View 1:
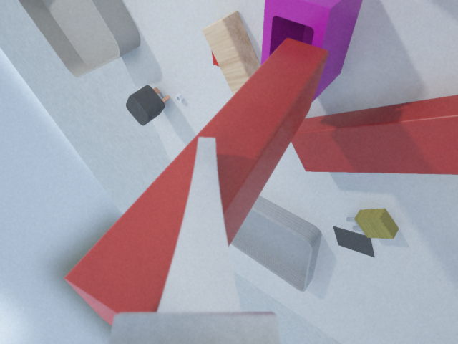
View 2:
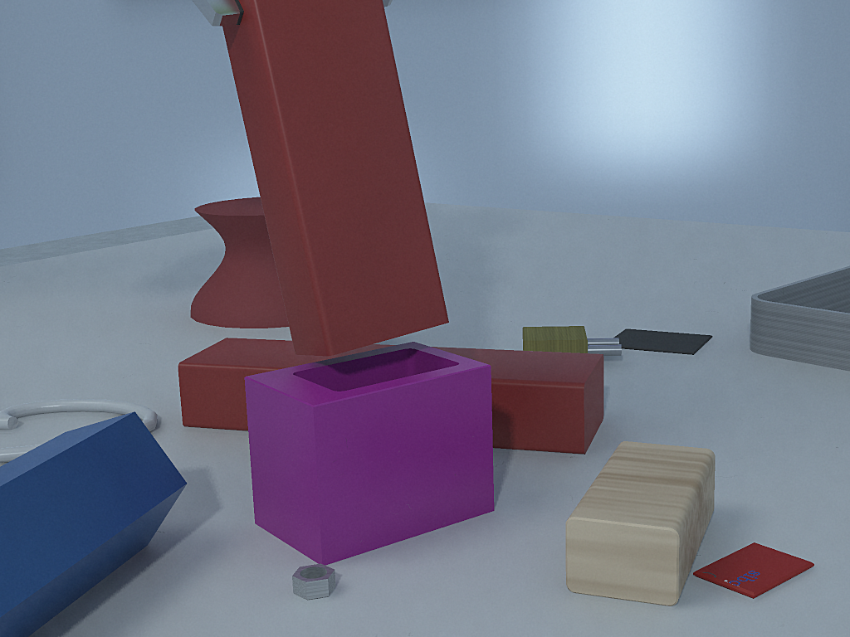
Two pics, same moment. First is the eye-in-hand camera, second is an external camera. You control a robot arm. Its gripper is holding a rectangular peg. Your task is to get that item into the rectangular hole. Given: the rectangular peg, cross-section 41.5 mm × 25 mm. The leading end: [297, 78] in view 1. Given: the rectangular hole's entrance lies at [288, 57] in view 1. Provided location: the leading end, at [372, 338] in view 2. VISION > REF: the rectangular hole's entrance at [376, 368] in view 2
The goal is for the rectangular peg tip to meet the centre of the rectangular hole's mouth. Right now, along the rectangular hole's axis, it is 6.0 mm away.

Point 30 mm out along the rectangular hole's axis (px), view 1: [258, 81]
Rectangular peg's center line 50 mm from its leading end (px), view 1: [262, 126]
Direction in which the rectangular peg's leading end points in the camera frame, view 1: [0.47, -0.65, 0.59]
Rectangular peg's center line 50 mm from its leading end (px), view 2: [336, 173]
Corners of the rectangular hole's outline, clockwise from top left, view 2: [289, 373], [410, 347], [463, 364], [337, 392]
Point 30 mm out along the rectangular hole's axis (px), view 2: [372, 266]
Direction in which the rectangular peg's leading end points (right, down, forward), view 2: [0.20, 0.97, 0.11]
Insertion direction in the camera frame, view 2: [0.03, 0.97, 0.22]
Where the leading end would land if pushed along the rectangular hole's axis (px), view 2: [373, 357]
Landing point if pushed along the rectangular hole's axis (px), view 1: [302, 73]

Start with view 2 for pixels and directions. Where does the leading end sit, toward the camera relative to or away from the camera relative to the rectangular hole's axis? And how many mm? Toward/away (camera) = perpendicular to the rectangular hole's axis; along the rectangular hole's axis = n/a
Away, 12.8 mm

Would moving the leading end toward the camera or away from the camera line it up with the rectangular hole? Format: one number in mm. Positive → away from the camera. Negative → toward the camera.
-12.8

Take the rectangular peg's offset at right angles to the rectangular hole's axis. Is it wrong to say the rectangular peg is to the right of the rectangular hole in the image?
Yes

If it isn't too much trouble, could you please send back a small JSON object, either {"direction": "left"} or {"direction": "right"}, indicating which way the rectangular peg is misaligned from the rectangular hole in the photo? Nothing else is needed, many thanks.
{"direction": "left"}

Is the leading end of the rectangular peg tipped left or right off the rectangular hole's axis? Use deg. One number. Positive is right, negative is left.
9

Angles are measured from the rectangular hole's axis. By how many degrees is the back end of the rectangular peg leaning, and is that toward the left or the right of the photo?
9°, toward the left.

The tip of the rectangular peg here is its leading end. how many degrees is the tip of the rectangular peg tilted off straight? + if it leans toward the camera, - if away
+7°

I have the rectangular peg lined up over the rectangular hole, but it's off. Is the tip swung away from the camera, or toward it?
Toward the camera.

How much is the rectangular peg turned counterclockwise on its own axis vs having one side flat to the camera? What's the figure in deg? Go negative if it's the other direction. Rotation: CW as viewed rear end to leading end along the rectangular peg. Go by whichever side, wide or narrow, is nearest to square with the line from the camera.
27

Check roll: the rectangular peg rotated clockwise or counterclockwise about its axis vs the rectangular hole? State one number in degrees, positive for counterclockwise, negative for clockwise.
-4
